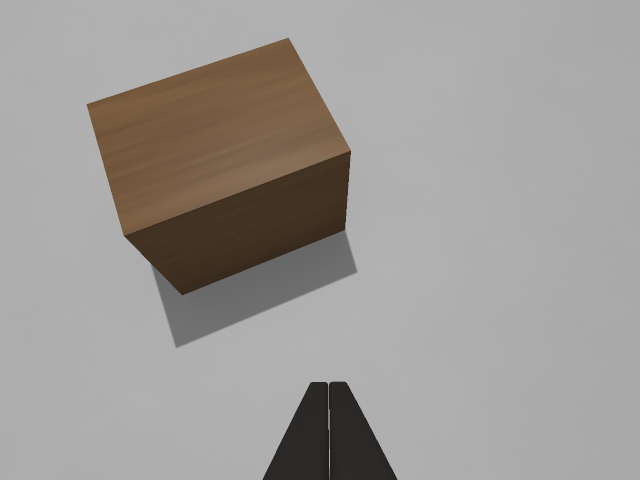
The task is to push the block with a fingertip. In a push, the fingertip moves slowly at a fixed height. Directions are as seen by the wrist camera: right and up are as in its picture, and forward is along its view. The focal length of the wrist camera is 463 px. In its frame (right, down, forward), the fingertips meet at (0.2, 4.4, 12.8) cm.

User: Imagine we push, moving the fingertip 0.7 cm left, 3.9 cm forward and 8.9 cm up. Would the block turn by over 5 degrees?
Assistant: Yes

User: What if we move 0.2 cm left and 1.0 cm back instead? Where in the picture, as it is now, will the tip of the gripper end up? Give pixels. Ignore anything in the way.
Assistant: (320, 412)

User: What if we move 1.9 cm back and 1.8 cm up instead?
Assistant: (330, 350)
